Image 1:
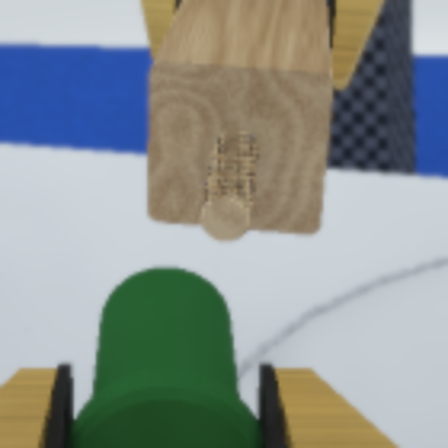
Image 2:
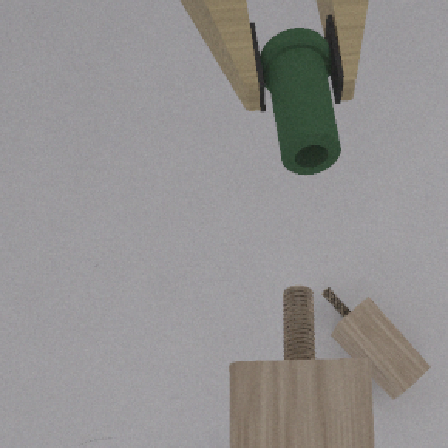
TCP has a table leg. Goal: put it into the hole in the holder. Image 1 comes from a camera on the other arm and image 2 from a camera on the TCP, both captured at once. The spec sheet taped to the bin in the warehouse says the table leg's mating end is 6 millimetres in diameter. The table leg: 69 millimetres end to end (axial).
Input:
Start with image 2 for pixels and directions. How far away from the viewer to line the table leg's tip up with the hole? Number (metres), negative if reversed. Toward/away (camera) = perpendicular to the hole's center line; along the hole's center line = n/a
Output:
-0.001

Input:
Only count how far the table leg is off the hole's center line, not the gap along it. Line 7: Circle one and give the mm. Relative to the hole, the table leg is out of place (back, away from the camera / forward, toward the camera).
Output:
Back, away from the camera, 1 mm

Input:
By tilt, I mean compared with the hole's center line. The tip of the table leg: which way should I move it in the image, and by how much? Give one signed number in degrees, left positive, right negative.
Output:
6°

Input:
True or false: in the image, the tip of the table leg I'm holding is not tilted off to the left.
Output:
True

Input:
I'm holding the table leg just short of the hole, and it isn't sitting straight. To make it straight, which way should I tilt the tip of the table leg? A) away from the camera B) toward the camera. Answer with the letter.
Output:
B
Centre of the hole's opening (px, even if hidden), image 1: (165, 324)
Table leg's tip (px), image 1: (225, 221)
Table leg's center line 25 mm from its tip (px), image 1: (239, 132)
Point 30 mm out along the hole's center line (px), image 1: (165, 201)
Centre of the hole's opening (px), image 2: (311, 156)
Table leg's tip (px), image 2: (297, 292)
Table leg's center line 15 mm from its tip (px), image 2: (299, 364)
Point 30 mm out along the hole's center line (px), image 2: (335, 294)
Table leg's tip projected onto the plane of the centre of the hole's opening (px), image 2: (277, 165)
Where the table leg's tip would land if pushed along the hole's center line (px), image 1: (239, 340)

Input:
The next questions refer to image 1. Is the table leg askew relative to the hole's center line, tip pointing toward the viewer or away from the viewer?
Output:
Away

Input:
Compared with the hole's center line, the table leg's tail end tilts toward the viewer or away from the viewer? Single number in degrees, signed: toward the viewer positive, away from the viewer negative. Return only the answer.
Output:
+5

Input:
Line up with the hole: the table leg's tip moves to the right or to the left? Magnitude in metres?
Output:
0.007 m left
